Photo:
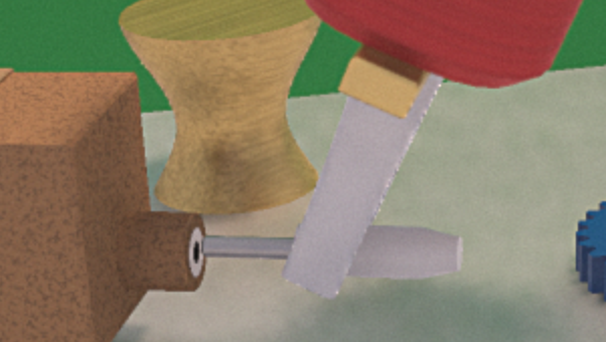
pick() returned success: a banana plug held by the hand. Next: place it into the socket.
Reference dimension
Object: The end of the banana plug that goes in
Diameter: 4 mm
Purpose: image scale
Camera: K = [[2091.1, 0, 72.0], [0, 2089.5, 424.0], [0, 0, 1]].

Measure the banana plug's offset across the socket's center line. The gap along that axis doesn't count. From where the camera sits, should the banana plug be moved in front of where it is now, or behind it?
behind
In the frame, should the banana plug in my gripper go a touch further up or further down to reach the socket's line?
down
